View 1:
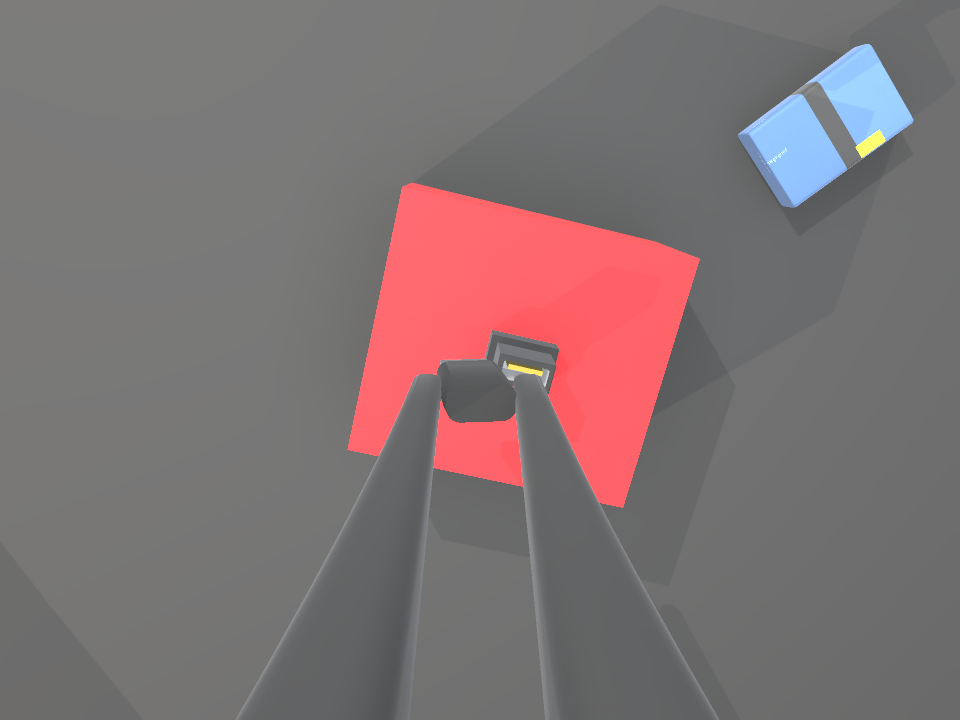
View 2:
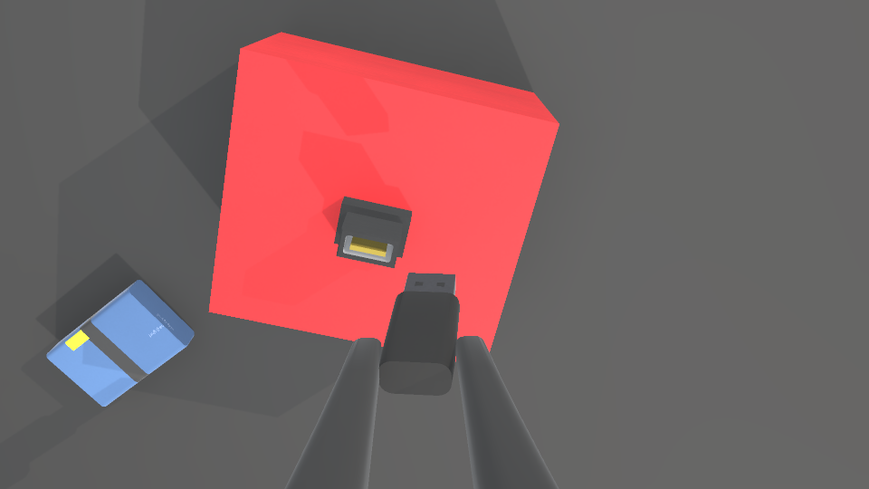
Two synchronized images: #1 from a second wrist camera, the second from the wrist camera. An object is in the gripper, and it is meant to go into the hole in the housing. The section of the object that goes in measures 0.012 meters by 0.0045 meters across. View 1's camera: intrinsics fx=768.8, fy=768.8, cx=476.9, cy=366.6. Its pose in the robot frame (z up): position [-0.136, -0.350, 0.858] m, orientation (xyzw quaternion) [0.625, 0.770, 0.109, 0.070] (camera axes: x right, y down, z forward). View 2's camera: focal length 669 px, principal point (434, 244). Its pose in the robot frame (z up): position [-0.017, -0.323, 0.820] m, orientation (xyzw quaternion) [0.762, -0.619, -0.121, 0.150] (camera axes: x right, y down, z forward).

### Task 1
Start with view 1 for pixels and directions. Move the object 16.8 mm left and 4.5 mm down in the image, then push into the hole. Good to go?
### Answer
No. That move goes the wrong way. Swing the object's rear end 4.8° left and 4.0° down in the image, pivoting on its leading end. Twist it 13.5° clockwise, as seen from its rear end. Shift the object 16.8 mm right and 4.5 mm down in the image. Then guide it straight in.
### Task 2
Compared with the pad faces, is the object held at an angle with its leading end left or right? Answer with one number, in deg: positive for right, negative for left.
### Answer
-6.5
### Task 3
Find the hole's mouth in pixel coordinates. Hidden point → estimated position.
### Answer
(524, 374)
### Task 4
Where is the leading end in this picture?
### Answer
(463, 367)
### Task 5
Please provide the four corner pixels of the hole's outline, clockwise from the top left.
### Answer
(504, 359), (549, 370), (545, 388), (499, 378)
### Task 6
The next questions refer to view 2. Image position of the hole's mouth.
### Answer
(368, 249)
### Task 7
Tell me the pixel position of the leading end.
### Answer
(432, 280)
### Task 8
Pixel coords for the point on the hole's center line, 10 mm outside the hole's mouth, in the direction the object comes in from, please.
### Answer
(364, 264)
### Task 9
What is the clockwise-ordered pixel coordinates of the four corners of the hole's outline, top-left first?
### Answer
(346, 234), (393, 245), (389, 262), (342, 252)
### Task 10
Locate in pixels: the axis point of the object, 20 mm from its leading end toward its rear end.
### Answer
(424, 324)
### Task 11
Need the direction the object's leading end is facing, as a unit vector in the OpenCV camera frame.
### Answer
[0.08, -0.44, 0.89]
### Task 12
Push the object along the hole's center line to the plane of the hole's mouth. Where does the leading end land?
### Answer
(432, 264)
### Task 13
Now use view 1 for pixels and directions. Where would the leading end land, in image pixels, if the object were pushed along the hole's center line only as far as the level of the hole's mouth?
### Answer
(462, 358)
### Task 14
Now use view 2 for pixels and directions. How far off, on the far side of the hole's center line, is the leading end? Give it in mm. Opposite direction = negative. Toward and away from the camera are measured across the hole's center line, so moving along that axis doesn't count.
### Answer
2.3
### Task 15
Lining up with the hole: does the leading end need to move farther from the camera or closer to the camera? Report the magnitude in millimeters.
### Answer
2.3 mm closer
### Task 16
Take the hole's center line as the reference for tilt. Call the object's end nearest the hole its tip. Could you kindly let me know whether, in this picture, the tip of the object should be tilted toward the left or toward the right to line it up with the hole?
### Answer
The tip should be tilted toward the left.
